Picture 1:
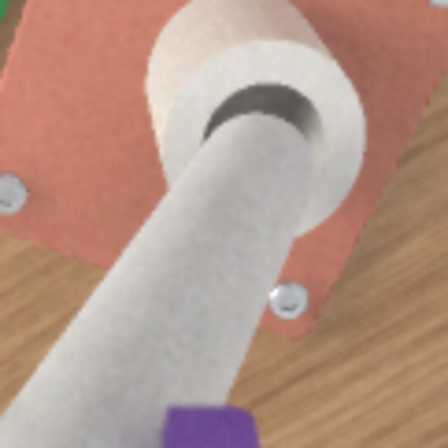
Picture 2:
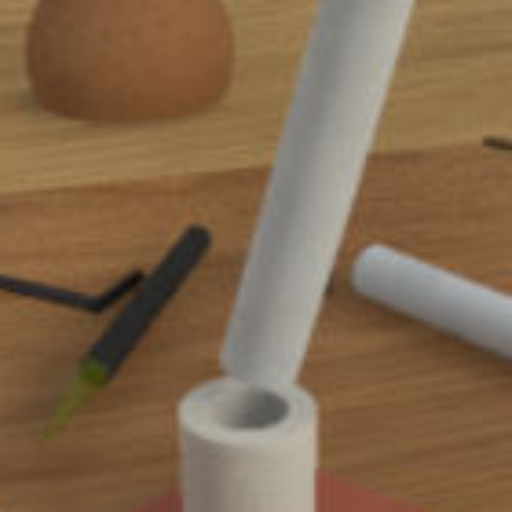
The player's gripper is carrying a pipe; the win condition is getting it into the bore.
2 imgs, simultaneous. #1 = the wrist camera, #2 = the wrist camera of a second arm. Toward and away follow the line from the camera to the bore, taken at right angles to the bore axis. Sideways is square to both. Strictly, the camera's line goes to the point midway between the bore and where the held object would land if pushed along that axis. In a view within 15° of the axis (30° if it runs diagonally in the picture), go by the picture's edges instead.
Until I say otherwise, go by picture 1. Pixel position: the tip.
(256, 175)

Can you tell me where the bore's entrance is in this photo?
(263, 147)

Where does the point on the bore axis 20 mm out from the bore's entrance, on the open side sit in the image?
(289, 207)

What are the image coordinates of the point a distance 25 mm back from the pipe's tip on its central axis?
(213, 249)

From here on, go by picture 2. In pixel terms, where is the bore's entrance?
(247, 408)

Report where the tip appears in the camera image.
(258, 365)

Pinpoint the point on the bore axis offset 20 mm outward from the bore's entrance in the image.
(245, 297)

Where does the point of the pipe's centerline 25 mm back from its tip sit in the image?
(298, 232)

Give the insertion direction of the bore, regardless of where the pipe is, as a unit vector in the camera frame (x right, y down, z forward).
[0.03, 0.94, 0.33]

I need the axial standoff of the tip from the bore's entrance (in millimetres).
7.8

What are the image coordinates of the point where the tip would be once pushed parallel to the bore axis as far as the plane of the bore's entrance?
(258, 408)

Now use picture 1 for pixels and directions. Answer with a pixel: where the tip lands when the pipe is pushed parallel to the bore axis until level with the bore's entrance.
(247, 153)

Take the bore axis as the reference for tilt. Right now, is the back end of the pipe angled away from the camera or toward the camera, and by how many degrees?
Toward the camera, 9 degrees

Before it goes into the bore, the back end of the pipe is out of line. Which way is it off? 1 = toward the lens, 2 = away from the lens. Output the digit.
1

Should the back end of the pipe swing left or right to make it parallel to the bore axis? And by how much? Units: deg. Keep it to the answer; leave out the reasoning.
13° right

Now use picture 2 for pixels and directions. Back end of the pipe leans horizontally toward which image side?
Right

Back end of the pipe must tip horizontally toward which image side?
Left
